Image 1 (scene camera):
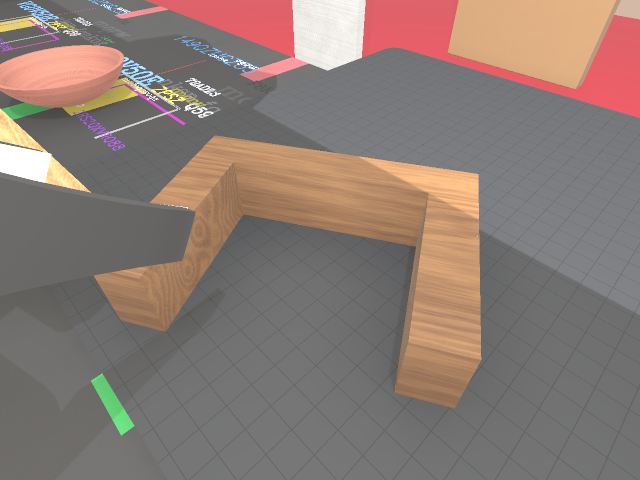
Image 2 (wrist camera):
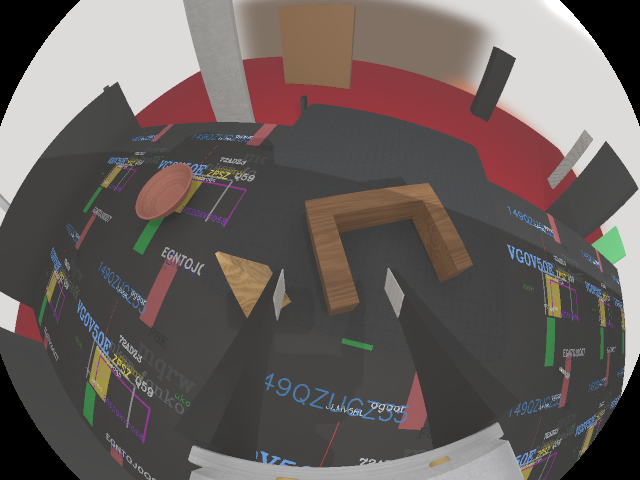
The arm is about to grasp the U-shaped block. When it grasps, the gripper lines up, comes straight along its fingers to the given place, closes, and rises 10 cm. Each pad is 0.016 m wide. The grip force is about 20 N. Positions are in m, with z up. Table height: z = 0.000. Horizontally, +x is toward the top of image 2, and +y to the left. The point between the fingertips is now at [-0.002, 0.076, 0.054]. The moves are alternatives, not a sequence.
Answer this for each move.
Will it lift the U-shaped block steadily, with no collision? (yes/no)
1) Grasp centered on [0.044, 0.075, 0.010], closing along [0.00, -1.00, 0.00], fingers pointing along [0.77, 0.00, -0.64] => yes
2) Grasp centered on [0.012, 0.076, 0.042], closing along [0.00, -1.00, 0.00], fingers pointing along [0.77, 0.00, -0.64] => no
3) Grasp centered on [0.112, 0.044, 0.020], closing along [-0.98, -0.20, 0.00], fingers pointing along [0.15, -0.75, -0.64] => no
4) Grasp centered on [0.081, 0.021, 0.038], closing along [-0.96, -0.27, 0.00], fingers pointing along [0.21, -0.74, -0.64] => yes
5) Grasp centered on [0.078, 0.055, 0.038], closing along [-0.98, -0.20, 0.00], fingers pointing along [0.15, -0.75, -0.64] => yes
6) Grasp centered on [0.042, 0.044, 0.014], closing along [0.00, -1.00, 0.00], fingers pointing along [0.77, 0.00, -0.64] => no
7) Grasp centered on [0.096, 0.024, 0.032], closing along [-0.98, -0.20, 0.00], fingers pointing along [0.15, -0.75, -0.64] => yes
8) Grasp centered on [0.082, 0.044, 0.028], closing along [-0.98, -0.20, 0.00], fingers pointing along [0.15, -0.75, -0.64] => yes
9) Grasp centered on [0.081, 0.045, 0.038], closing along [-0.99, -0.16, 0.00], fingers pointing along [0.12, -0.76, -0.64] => yes
